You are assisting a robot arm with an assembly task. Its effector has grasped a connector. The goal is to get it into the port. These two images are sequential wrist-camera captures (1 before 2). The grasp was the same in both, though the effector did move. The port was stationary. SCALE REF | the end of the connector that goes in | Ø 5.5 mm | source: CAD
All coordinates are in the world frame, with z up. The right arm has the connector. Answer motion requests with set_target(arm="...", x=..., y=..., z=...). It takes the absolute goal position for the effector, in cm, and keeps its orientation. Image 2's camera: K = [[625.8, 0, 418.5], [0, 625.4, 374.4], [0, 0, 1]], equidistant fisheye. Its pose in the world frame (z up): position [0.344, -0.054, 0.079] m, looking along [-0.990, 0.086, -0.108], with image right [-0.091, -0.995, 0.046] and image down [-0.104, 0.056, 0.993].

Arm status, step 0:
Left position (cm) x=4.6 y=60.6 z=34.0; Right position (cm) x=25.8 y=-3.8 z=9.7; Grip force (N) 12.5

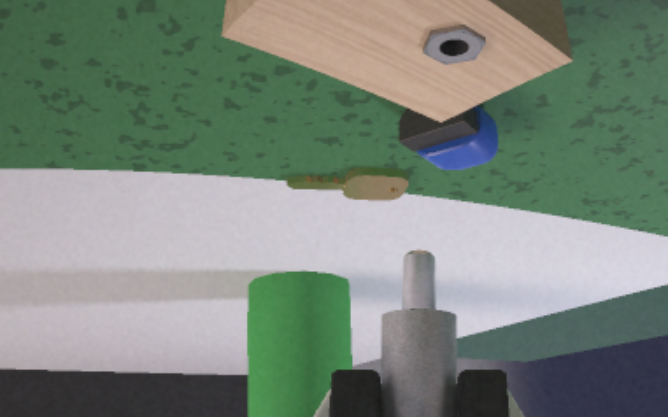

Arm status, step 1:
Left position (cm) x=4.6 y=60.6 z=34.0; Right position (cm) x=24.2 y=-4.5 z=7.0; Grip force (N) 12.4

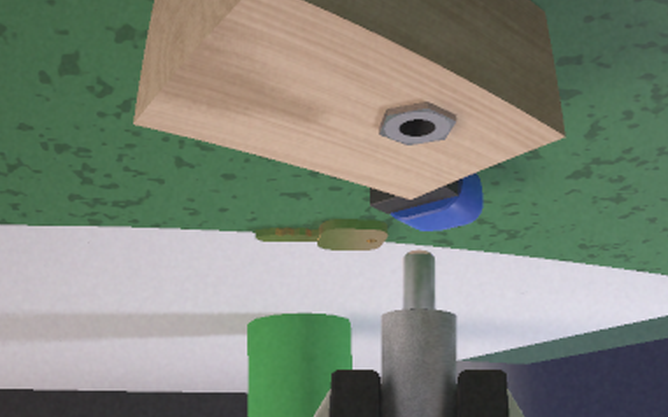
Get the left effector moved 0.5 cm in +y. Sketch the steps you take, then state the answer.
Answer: Now at x=4.6 y=60.6 z=34.0
Move by x=0.0 y=0.5 z=0.0
x: 4.6 + 0.0 = 4.6
y: 60.6 + 0.5 = 61.1
z: 34.0 + 0.0 = 34.0
So: set_target(arm="left", x=4.6, y=61.1, z=34.0)
